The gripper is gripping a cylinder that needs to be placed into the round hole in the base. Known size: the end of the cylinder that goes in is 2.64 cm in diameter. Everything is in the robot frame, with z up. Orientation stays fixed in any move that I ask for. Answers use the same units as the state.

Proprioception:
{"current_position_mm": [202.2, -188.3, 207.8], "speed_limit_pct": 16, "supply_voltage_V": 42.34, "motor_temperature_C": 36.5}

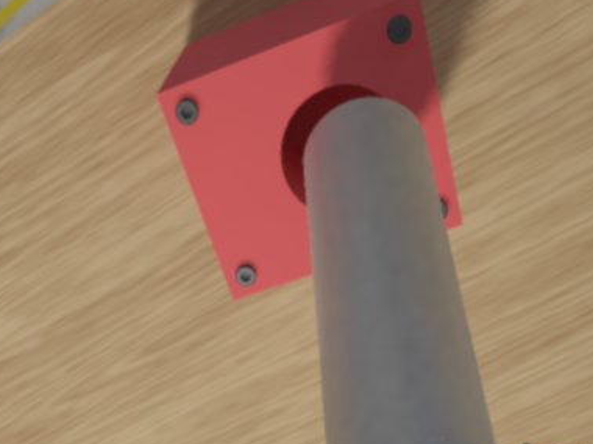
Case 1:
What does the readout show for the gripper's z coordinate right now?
207.8
